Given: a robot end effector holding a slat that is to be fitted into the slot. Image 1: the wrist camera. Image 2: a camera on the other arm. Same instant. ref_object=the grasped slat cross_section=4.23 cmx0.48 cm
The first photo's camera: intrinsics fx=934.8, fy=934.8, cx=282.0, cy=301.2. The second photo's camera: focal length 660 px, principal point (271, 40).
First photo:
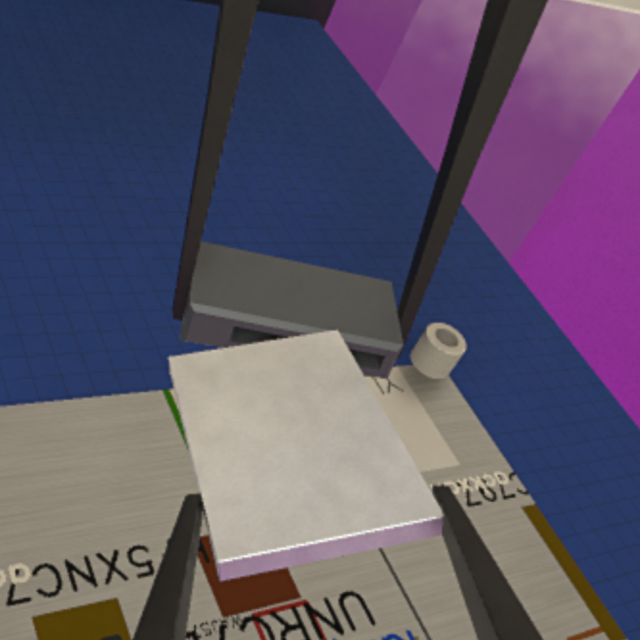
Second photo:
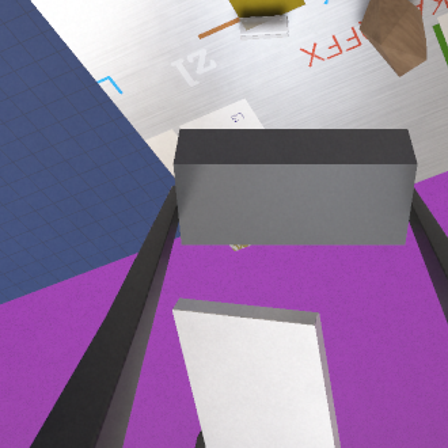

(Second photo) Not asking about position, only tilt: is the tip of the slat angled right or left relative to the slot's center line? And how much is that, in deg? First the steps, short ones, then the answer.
Tip at (243, 310)
50 mm back along its center line: (270, 444)
If it were straight, that would be at (247, 411)
The difference has a component of 24.8 px right
At about 3.23 px/mm, that's 24.8 / 3.23 = 7.7 mm
Its tail end leans asin(7.7 / 50) = 9° that way, so its tip points left
=> 9° left
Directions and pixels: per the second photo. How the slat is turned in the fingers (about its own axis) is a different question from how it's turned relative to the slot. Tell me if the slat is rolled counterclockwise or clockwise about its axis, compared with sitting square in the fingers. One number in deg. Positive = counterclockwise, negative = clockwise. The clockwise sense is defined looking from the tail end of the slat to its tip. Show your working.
Across its tip, its midline runs from (175, 303) to (317, 318)
Square in the fingers, that would run from (175, 304) to (317, 317)
So it's rolled about 1° counterclockwise
=> 1
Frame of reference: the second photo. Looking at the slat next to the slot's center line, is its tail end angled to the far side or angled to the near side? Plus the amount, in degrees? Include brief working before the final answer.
Tip at (243, 310)
50 mm back along its center line: (270, 444)
If it were straight, that would be at (247, 411)
The difference has a component of 36.8 px to the near side
At about 3.31 px/mm, that's 36.8 / 3.31 = 11.1 mm
Its tail end leans asin(11.1 / 50) = 13° that way, so its tip points to the far side
=> 13° to the near side
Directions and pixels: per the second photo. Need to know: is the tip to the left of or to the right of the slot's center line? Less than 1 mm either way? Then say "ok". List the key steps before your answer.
Tip at (243, 310), slot at (308, 230)
Gap along the axis ≈ 19.0 mm
Pushed straight in, it lands at (241, 264)
Its miss has a component of 66.5 px left
Scale that way ≈ 3.7 px/mm
Offset = 66.5 / 3.7 = 18.0 mm
=> left
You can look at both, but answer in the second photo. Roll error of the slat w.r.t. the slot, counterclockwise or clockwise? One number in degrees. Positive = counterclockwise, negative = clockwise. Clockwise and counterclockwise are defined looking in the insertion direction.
17
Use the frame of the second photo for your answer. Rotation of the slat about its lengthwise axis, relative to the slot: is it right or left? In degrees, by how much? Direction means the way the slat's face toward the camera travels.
17° left
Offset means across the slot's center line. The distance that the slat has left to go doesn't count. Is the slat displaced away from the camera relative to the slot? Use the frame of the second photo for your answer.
No
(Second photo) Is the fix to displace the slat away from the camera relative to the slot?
Yes
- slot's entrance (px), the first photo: (308, 348)
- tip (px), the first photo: (254, 351)
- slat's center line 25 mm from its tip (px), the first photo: (277, 407)
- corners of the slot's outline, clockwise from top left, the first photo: (234, 326), (385, 356), (379, 370), (229, 341)
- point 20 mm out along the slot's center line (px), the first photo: (311, 400)
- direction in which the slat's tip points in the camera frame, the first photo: [-0.23, -0.46, 0.86]
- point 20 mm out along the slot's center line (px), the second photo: (306, 278)
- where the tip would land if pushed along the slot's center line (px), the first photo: (254, 303)
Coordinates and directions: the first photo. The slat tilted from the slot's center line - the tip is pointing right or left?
left
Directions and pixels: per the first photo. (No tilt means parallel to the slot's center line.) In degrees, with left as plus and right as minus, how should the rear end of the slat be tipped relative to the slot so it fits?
+12°
